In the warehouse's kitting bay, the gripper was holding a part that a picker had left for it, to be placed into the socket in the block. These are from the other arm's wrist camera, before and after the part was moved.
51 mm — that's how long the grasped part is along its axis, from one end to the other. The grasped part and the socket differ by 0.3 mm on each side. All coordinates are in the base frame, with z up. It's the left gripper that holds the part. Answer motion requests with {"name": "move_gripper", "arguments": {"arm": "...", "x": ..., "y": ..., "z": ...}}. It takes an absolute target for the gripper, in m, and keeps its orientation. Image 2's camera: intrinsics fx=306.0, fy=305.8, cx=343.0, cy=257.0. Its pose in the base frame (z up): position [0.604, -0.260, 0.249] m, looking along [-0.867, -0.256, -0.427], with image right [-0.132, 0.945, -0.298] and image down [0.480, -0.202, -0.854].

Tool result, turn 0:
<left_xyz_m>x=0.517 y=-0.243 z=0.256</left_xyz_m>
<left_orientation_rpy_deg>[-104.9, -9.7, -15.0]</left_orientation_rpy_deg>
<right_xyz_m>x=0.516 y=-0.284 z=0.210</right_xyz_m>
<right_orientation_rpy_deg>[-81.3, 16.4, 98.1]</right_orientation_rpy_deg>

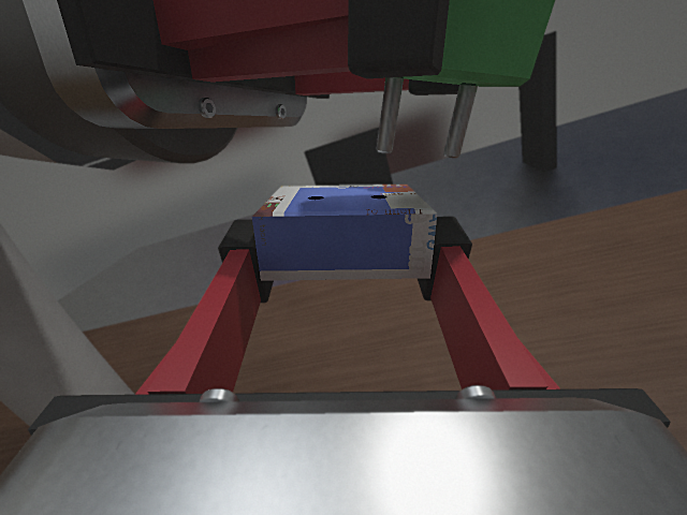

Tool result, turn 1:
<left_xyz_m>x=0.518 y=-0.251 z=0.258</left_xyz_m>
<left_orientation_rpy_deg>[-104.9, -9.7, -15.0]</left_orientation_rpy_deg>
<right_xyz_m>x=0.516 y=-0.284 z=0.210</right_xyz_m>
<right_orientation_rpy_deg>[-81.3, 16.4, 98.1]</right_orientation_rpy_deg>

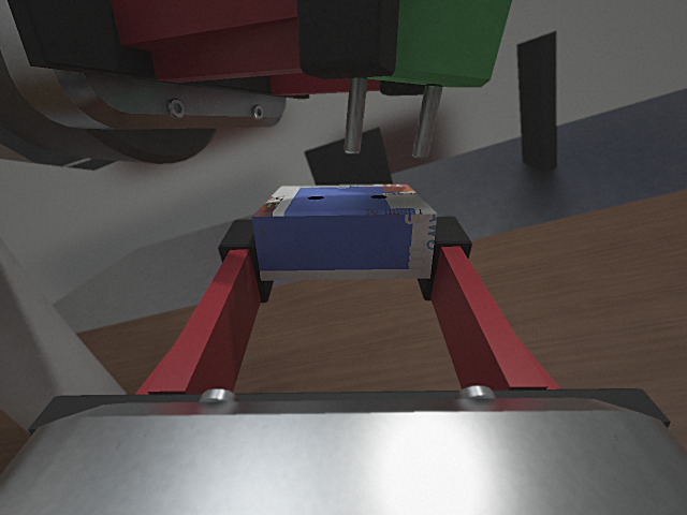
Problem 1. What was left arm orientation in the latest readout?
[-104.9, -9.7, -15.0]
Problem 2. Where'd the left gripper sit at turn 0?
x=0.517 y=-0.243 z=0.256
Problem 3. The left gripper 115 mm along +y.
{"name": "move_gripper", "arguments": {"arm": "left", "x": 0.518, "y": -0.136, "z": 0.258}}
